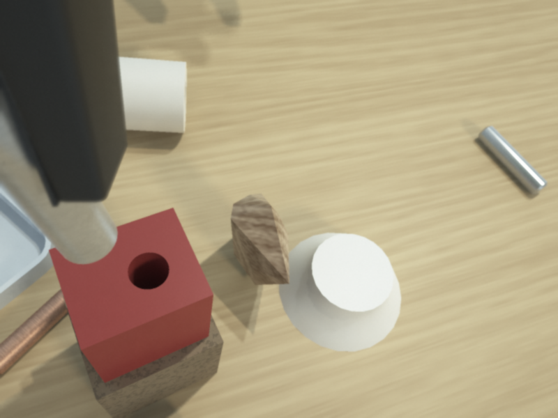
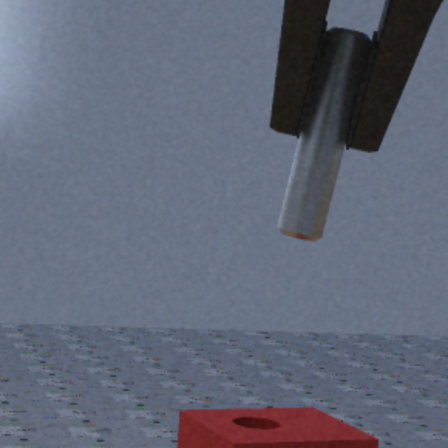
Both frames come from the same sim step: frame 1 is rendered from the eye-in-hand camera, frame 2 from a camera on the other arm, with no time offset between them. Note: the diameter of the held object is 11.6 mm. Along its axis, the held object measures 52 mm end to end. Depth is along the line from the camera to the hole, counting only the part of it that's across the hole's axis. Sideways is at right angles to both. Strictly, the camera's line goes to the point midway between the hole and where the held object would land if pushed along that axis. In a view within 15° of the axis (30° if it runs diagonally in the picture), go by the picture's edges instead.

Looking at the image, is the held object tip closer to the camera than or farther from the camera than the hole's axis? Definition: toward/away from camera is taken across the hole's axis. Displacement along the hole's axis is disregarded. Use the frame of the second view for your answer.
Farther

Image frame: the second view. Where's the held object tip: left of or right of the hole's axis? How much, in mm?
6.4 mm right

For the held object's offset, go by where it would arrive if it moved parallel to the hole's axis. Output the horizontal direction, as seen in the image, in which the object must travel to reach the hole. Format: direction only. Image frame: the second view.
left

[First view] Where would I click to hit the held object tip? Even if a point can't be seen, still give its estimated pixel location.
[90, 240]

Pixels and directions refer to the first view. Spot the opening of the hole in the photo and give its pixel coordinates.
[148, 270]

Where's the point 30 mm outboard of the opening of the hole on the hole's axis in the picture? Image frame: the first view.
[140, 221]

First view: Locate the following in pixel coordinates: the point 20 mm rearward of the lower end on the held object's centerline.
[50, 187]

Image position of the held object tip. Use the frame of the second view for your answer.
[298, 237]

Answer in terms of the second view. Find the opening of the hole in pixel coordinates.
[256, 423]

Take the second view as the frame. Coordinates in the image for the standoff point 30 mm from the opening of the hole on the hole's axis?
[266, 303]

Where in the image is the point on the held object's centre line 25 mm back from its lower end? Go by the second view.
[322, 140]

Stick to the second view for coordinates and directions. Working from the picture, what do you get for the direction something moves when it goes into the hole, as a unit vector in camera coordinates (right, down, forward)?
[-0.06, 0.99, 0.14]

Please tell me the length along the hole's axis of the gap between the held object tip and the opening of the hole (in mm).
45.6

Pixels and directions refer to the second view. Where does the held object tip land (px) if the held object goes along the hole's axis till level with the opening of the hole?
[283, 413]

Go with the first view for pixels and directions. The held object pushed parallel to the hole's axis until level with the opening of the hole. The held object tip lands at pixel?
[118, 313]

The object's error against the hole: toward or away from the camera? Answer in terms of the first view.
Toward

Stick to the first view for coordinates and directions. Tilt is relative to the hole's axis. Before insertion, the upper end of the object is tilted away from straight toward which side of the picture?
Left

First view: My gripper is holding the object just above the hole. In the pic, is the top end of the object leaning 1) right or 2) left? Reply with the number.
2
